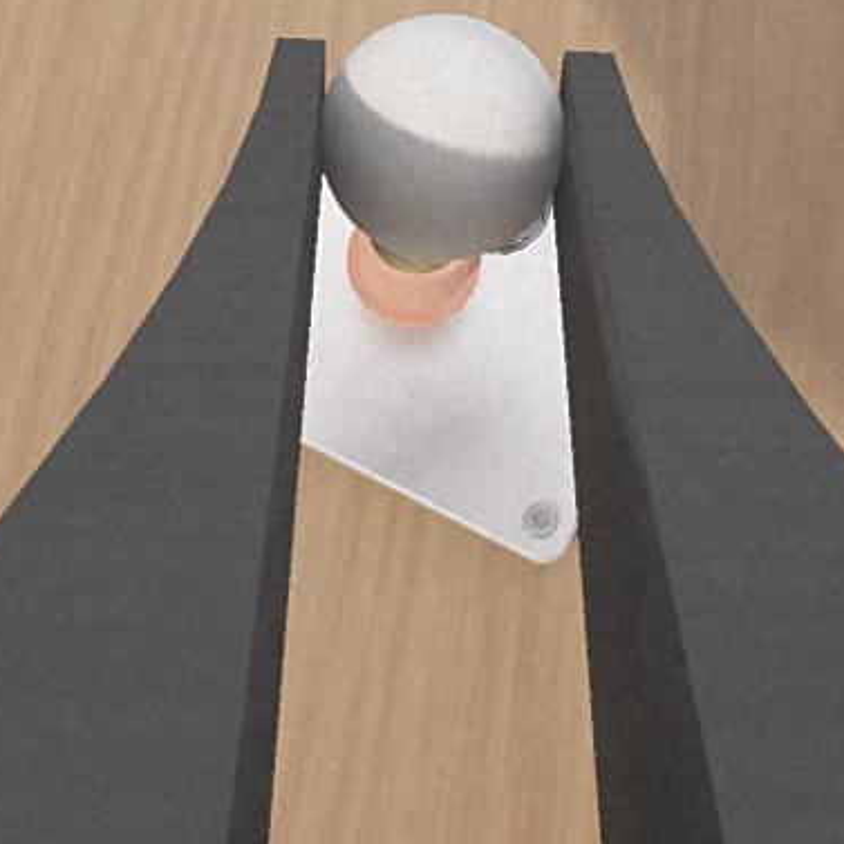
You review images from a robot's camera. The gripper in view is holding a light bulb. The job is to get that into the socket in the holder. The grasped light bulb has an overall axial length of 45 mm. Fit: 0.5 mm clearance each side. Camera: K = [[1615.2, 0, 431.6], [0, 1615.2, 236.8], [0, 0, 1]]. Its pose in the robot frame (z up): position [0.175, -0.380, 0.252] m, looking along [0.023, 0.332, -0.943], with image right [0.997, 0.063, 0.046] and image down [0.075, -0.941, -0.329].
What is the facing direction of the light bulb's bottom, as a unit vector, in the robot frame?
[0.31, 0.11, -0.95]
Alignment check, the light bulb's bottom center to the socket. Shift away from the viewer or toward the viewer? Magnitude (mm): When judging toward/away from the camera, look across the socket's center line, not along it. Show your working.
Bottom at (503,204), socket at (417,227)
Gap along the axis ≈ 31.3 mm
Pushed straight in, it lands at (484,277)
Its miss has a component of 37.2 px toward the viewer
Scale that way ≈ 6.26 px/mm
Offset = 37.2 / 6.26 = 5.9 mm
=> 5.9 mm away
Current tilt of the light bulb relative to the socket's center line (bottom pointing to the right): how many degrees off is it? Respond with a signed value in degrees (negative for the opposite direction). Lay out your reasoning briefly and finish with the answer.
Bottom at (503,204)
30 mm back along its center line: (443,140)
If it were straight, that would be at (526,113)
The difference has a component of 76.2 px to the left
At about 8.72 px/mm, that's 76.2 / 8.72 = 8.7 mm
Its upper end leans asin(8.7 / 30) = 17° that way, so its bottom points to the right
=> 17
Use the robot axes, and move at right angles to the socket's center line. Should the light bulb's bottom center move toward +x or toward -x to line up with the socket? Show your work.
Move to the right ≈ -11.4 mm, along [0.99, -0.11, 0.00]
Move away from the viewer ≈ 5.9 mm, along [0.11, 0.99, 0.00]
x: -11.4 × 0.99 + 5.9 × 0.11 = -10.6 mm
=> -x
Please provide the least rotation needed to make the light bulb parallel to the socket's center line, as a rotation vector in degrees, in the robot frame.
[-7, 18, 0]
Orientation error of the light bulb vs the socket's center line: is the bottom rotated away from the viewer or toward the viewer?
Away
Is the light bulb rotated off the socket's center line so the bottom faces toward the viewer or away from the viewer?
Away
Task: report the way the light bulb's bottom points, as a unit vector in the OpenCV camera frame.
[0.27, 0.23, 0.94]
